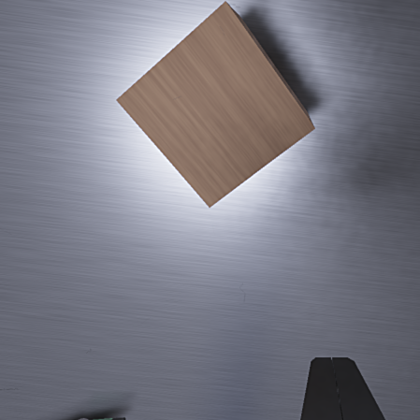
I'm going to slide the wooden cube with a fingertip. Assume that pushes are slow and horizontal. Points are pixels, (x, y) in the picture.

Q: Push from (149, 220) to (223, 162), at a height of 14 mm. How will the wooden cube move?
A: It slides, and turns counterclockwise by about 20° (seen from above).
